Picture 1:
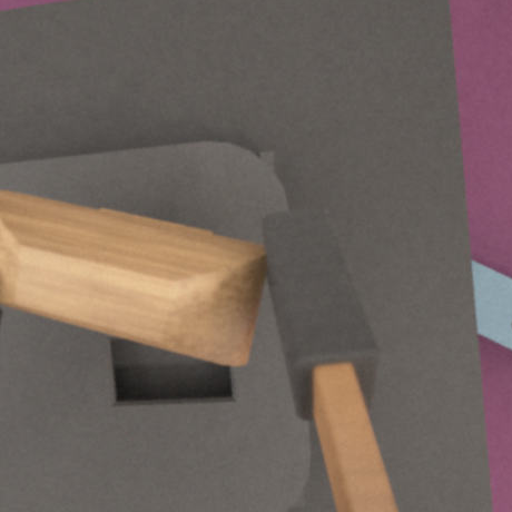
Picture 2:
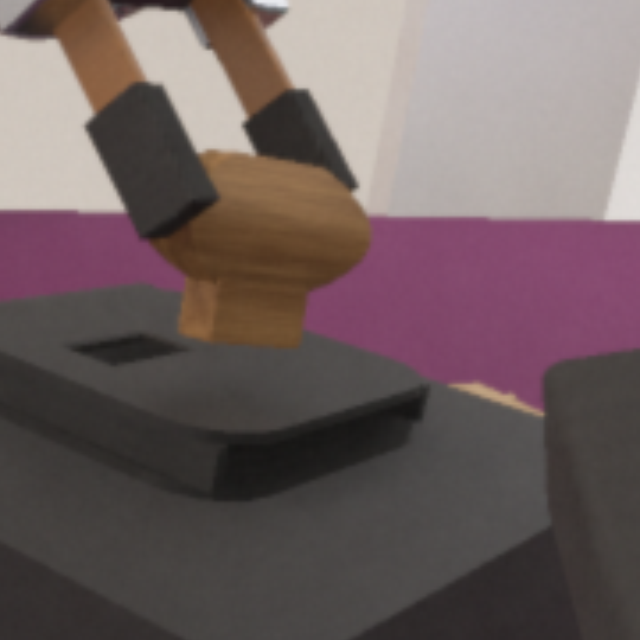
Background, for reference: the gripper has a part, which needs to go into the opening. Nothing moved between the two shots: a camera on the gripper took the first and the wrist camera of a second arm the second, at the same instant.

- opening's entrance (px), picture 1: [170, 368]
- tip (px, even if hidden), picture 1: [153, 244]
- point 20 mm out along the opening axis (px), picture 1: [160, 399]
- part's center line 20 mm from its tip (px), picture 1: [124, 266]
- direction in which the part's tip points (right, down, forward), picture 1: [0.28, -0.15, 0.95]
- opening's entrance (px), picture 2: [128, 347]
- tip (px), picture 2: [239, 341]
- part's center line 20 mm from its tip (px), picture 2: [254, 243]
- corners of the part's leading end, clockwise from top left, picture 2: [180, 334], [264, 341], [296, 349], [212, 342]
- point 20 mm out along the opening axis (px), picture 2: [140, 257]
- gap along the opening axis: 9.5 mm
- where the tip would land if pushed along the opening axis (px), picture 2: [231, 386]
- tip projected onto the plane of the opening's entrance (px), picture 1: [158, 242]

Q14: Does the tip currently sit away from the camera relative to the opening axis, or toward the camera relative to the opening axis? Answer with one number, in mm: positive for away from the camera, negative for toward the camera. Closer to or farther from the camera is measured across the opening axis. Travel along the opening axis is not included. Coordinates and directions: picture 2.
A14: -16.9

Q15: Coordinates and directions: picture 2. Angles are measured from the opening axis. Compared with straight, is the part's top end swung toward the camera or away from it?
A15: The top end is swung away from the camera.

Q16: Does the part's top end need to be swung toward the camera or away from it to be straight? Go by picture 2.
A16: The top end needs to be swung toward the camera.

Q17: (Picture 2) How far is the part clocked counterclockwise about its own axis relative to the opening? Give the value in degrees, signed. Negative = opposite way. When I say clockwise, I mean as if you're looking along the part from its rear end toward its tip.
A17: -16

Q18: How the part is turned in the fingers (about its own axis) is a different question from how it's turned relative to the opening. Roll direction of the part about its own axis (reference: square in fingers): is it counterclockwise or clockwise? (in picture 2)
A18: clockwise

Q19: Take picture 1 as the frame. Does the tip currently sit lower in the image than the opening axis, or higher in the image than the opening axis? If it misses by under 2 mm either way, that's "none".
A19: higher

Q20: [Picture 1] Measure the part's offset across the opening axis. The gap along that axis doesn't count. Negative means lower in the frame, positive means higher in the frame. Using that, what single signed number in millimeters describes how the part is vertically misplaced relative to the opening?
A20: +28.3 mm
